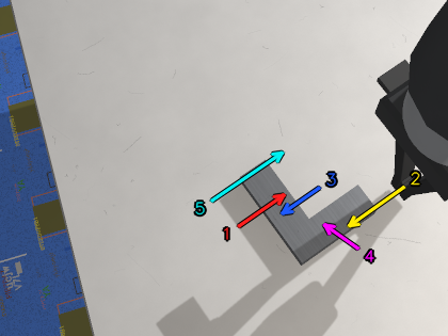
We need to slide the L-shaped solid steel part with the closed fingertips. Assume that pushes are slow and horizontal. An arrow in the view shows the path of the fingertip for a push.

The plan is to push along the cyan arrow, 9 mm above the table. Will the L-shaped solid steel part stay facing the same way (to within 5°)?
No
